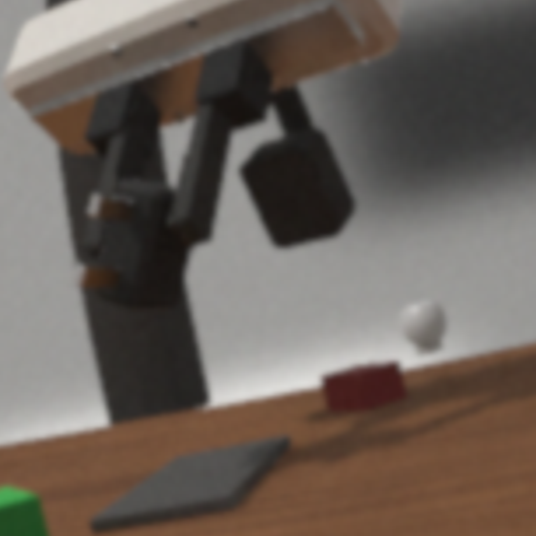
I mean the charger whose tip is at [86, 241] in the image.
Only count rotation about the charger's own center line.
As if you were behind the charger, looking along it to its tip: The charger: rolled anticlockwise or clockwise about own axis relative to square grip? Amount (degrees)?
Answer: 27 deg anticlockwise
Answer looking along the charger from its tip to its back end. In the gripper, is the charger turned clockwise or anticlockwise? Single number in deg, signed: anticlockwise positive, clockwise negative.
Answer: -27
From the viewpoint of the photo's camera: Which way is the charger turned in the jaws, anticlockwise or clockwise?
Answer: clockwise
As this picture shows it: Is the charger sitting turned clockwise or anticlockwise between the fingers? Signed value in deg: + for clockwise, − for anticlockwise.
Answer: 27
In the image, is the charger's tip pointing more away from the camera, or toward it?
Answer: toward
